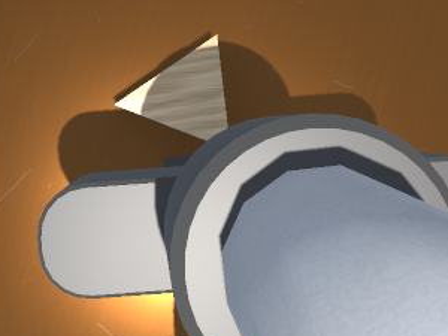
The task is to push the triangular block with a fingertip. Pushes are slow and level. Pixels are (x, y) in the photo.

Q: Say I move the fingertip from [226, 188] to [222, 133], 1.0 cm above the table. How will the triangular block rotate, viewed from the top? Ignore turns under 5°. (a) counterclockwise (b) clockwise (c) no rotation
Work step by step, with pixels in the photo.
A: In the photo, it goes mostly up.
The center of mass is at [185, 97].
The push's line passes right of the center of mass.
Pushing up, right of the center of mass, turns it counterclockwise.
Answer: a
